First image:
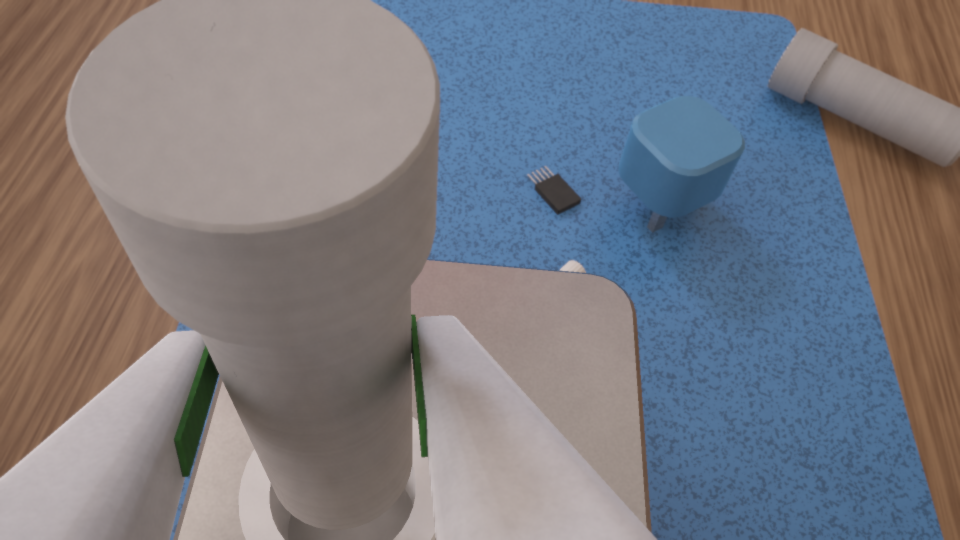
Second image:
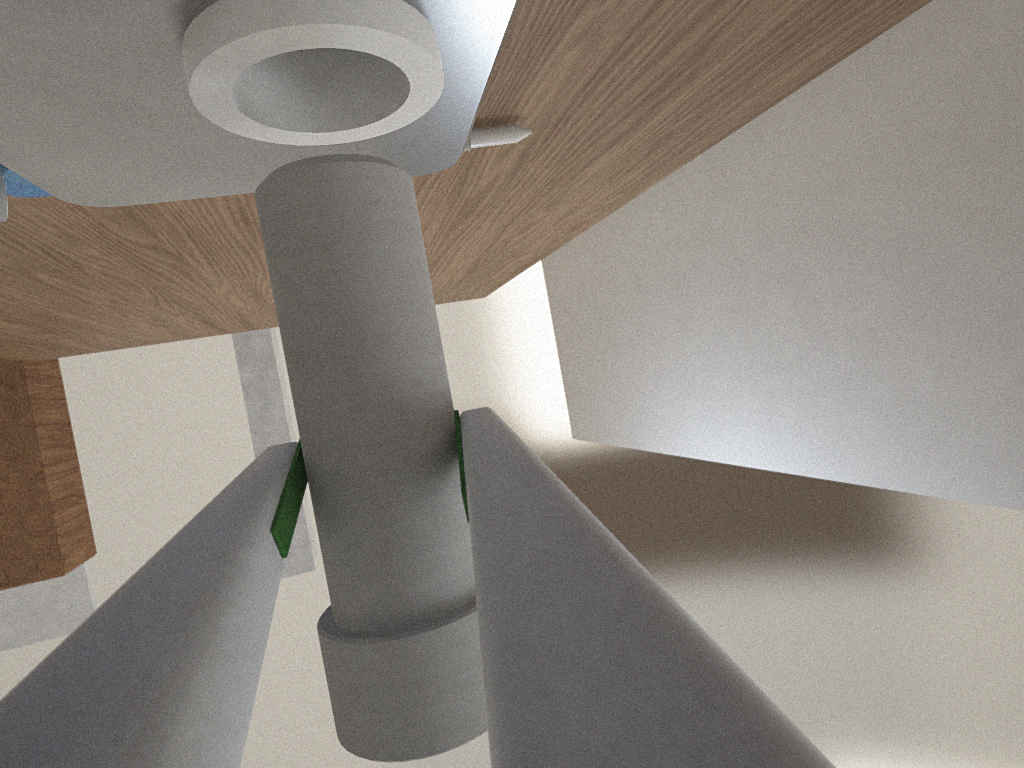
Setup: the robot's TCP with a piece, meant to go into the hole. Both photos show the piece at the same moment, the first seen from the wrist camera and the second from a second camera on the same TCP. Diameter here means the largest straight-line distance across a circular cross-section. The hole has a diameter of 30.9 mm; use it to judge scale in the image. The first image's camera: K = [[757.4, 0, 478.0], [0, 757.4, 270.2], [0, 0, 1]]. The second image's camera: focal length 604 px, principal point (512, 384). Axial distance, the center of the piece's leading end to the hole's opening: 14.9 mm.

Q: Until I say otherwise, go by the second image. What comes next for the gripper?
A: It's lined up and straight, so slide it straight in.
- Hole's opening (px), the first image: (343, 487)
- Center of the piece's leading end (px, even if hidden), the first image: (342, 461)
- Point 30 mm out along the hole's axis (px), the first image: (330, 432)
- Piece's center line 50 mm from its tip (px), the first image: (314, 336)
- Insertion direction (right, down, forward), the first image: [-0.07, 0.57, 0.82]
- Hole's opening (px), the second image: (324, 96)
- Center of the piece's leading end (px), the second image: (334, 179)
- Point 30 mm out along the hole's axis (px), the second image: (355, 261)
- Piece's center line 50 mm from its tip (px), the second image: (384, 453)
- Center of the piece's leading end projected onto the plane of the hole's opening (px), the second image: (318, 97)
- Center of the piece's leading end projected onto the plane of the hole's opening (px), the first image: (348, 487)
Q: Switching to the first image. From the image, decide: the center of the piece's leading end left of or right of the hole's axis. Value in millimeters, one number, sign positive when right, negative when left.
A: 1
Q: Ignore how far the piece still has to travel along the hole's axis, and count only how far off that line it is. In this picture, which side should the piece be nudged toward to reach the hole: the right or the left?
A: It should be nudged toward the left.
